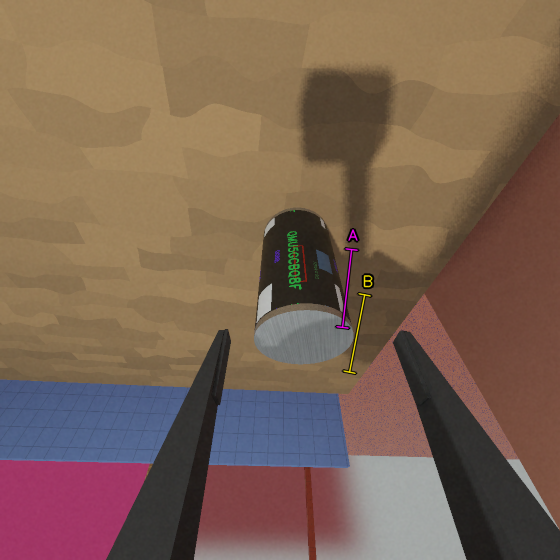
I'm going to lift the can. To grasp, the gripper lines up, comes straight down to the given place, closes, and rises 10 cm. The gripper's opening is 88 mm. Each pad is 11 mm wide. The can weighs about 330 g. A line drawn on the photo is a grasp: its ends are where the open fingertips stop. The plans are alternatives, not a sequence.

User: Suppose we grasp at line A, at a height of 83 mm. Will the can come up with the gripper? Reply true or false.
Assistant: false

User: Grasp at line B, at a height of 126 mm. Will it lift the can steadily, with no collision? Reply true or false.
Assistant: false
